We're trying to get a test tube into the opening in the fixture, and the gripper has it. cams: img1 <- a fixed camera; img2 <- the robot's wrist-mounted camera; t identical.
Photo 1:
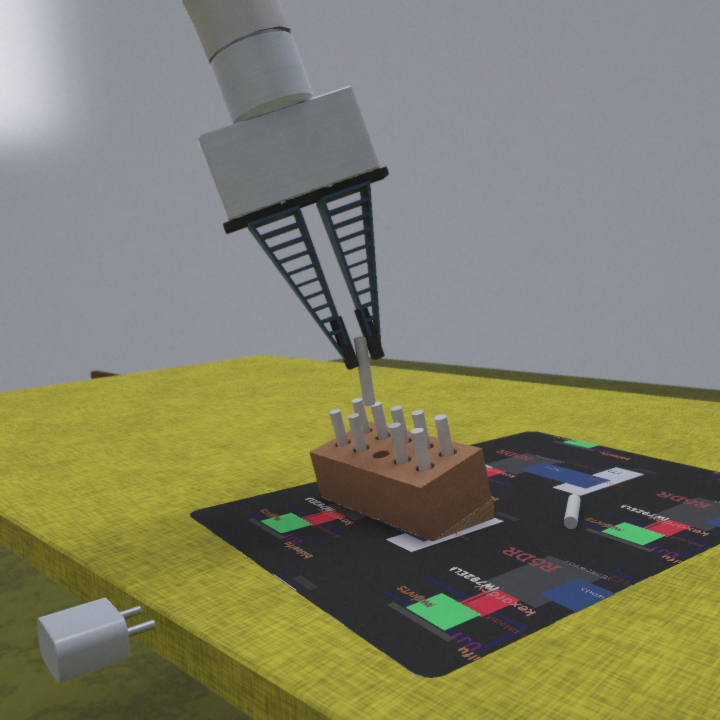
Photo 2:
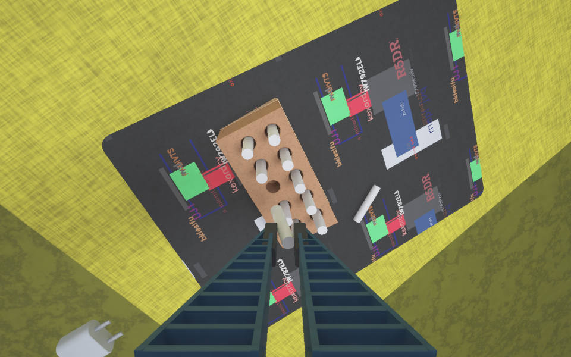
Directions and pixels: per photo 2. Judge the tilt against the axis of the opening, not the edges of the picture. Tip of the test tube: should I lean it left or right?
Right.
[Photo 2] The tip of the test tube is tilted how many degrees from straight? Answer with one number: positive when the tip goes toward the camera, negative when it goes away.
-4°
